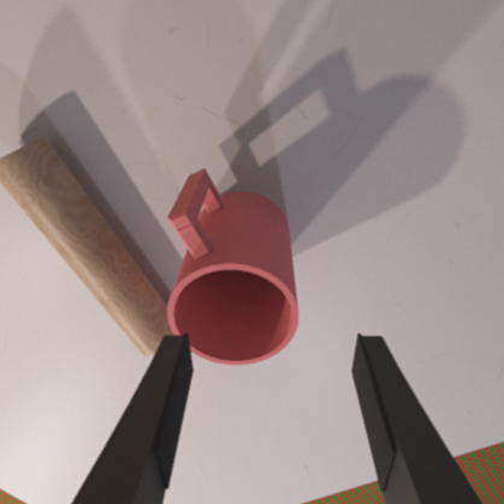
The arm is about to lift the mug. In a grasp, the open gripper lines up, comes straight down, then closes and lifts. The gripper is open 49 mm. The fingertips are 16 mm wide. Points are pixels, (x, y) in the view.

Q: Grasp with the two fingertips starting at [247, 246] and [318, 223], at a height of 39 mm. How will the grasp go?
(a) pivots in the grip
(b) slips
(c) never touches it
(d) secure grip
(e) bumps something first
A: d
